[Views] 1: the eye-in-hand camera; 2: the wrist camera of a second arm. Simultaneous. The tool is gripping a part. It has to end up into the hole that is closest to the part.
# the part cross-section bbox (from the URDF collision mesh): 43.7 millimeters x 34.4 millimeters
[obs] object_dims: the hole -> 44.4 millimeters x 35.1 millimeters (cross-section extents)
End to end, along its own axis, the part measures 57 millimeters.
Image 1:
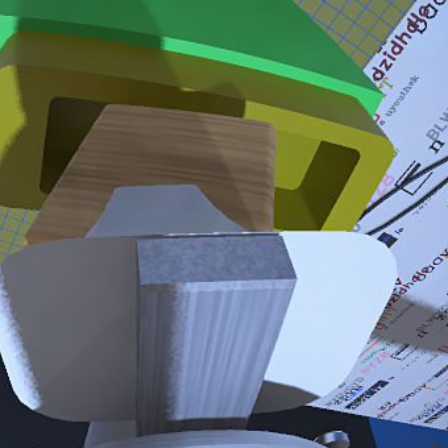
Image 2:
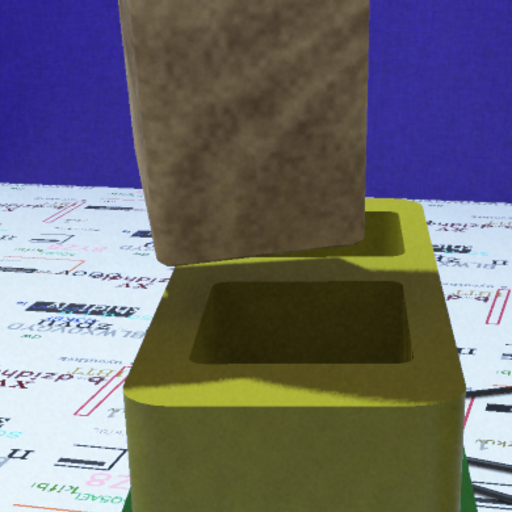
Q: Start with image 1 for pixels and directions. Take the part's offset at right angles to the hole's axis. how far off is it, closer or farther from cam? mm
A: closer, 4.9 mm
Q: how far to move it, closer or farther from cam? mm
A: farther, 4.9 mm
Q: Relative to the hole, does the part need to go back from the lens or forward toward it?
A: Back from the lens, 4.9 mm.
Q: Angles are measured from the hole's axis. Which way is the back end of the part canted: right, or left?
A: It's canted left.
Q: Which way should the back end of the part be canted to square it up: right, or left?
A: It should be canted right.
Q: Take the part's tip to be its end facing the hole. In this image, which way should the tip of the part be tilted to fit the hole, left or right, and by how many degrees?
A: Left, 16 degrees
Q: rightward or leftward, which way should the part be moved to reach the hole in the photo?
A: leftward
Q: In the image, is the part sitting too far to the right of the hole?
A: Yes
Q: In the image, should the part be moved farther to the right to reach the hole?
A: No
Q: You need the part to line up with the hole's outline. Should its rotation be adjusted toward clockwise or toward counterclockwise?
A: It should be adjusted toward clockwise.
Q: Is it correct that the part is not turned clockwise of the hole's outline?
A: Yes
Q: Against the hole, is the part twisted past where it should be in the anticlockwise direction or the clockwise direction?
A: anticlockwise
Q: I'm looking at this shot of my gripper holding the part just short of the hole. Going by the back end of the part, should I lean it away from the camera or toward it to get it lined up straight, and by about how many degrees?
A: Away from the camera, 6°
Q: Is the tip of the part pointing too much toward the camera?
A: No
